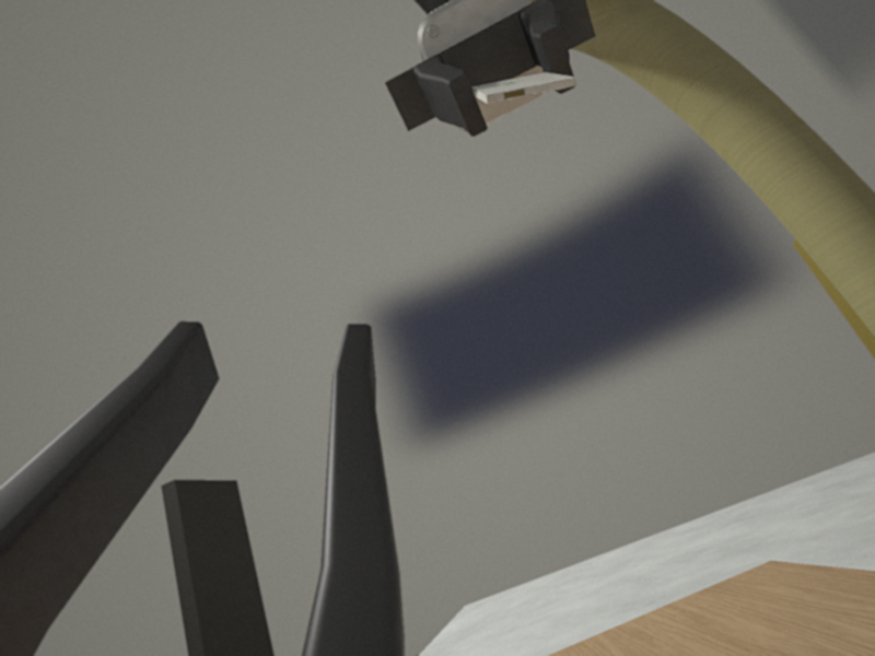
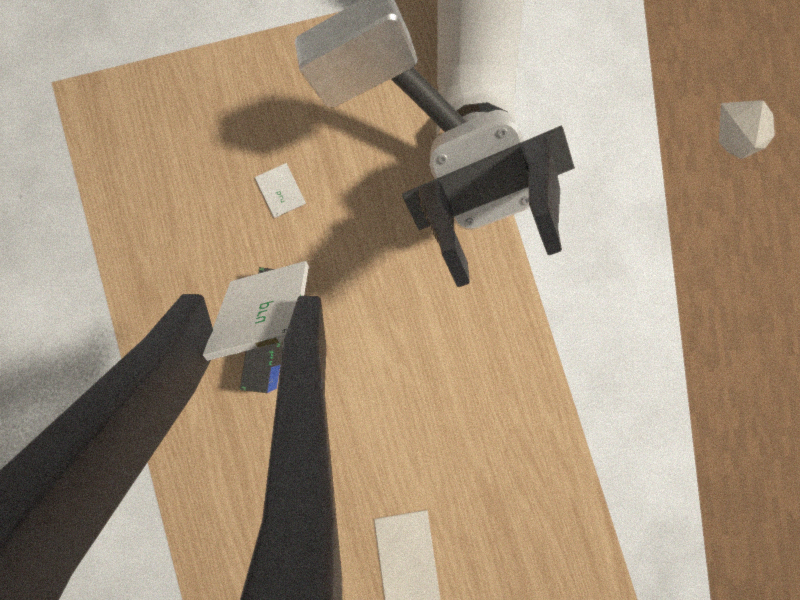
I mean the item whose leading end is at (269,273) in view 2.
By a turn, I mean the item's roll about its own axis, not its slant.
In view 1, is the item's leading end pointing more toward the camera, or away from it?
Toward

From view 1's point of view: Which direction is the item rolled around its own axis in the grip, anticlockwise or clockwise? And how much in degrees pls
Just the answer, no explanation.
15° clockwise
